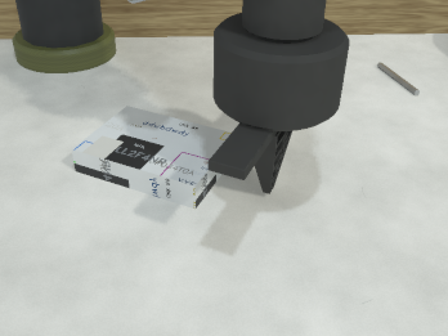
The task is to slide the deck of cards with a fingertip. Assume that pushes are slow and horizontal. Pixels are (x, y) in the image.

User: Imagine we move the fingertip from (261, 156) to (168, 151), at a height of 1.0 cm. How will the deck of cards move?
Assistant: It slides along with almost no turn.
